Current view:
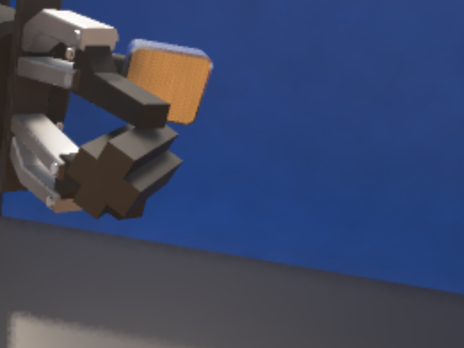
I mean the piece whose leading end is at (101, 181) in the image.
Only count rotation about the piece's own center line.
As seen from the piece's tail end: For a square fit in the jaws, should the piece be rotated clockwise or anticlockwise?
Clockwise

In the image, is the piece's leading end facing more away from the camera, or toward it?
Toward
